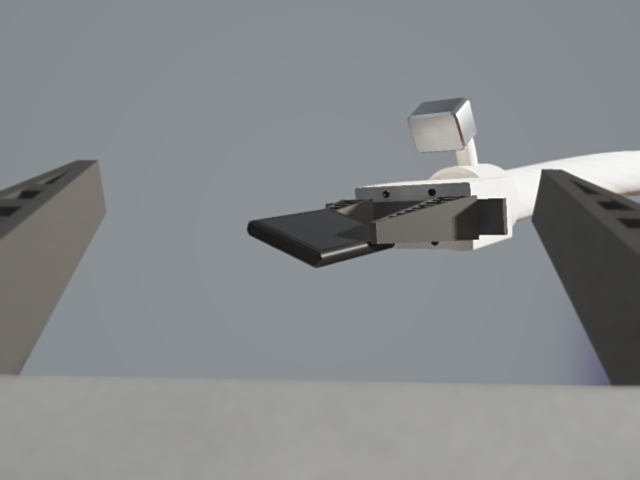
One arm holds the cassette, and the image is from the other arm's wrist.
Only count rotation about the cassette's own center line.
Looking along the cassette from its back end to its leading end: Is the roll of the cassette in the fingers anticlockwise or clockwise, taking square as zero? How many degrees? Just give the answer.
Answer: Anticlockwise, 20 deg
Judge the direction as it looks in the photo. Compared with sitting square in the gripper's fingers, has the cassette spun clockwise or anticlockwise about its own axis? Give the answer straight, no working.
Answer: Clockwise
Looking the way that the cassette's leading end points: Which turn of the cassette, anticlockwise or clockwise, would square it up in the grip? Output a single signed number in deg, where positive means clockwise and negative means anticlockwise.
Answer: 20
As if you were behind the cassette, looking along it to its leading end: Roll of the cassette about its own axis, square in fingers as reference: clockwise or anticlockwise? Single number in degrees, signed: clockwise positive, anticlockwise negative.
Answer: -20
